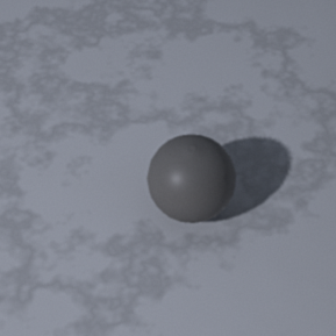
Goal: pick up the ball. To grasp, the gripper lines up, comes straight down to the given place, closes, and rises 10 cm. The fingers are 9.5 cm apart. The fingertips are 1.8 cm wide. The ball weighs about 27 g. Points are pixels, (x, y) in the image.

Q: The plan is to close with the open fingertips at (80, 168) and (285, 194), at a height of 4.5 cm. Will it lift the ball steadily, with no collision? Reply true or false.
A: false
